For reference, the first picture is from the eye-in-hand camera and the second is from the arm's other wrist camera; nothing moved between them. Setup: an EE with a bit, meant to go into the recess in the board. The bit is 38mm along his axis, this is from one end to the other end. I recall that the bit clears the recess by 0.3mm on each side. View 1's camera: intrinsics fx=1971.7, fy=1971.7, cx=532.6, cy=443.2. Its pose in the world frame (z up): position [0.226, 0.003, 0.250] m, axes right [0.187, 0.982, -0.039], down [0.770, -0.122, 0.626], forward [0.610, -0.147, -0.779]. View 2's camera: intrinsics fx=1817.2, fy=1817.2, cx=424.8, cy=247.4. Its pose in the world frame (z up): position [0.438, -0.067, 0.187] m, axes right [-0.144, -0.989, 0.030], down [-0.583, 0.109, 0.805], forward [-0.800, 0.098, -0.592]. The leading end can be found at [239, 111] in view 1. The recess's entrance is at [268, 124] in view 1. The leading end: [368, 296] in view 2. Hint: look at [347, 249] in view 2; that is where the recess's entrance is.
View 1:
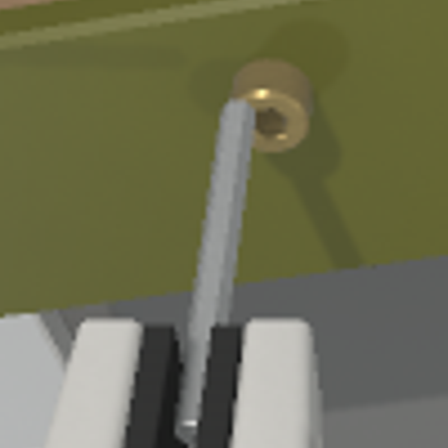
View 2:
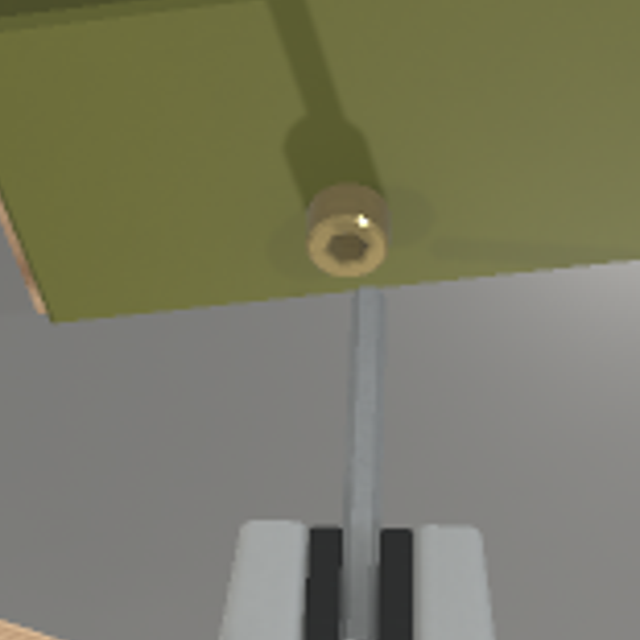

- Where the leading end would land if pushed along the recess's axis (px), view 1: [241, 94]
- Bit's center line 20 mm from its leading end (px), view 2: [363, 466]

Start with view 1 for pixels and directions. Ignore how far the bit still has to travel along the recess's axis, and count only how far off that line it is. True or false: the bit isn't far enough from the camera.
True

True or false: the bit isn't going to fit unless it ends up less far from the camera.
False

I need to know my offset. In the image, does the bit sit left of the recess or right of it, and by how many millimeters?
Left of it, 2.8 mm
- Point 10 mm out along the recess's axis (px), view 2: [343, 328]
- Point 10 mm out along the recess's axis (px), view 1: [258, 199]

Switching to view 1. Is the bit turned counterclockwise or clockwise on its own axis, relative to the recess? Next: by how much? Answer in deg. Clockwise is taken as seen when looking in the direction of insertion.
Can't tell exactly from this view: somewhere between 41.0° clockwise and 4.0° clockwise. I'd look again from closer, or from another side.
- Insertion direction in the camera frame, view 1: [0.00, -0.77, 0.64]
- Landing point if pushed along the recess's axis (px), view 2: [369, 279]
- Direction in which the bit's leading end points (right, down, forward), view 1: [0.00, -0.77, 0.64]
